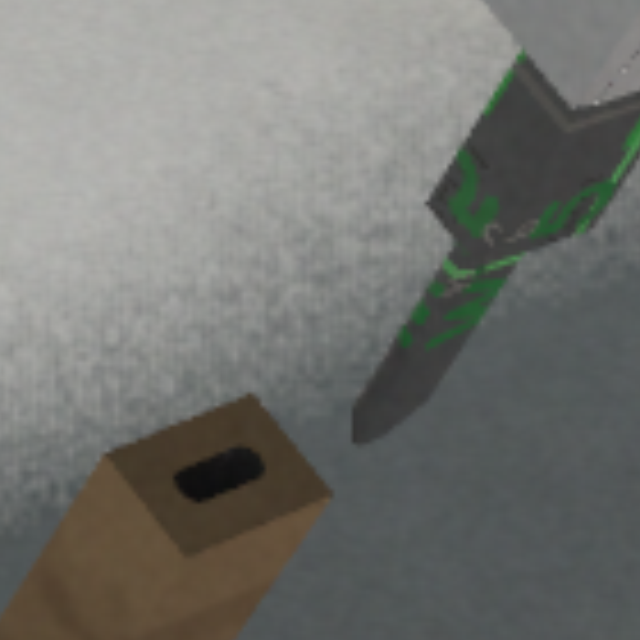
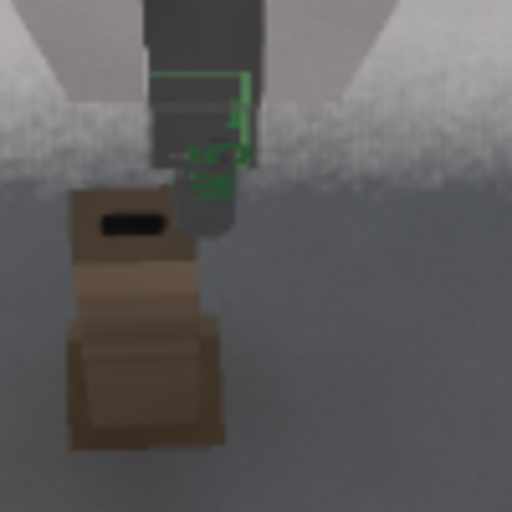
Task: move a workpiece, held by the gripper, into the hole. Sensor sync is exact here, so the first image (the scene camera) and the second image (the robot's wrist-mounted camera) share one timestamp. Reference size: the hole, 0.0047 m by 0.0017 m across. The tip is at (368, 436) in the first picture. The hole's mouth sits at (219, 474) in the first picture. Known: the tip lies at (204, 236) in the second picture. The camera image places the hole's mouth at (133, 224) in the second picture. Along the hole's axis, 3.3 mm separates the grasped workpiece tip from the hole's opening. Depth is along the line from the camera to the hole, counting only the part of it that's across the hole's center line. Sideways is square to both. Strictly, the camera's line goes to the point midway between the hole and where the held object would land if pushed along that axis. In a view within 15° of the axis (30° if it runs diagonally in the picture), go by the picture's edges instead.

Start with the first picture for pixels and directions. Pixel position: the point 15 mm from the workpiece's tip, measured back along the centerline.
(518, 202)
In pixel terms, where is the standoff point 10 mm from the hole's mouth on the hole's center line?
(317, 326)
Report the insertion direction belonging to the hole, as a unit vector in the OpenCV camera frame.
[-0.34, 0.67, 0.66]
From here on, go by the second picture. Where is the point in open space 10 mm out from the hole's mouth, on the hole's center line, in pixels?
(129, 164)
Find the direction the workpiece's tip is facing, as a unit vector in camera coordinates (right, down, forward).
[0.00, 0.45, 0.89]
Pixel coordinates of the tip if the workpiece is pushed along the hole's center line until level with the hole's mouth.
(204, 254)
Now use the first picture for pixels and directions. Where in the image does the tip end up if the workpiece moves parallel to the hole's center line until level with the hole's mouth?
(336, 483)
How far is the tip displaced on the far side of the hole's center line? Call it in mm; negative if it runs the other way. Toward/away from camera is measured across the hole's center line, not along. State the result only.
+3
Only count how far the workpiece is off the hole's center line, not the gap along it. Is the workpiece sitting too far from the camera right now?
Yes
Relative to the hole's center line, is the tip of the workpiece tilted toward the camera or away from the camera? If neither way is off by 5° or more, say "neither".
neither
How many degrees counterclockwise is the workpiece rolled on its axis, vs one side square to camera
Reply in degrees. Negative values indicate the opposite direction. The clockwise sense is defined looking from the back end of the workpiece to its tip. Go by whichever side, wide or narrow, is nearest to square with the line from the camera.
-27
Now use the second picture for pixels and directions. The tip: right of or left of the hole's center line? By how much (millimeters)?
Right, 5 mm
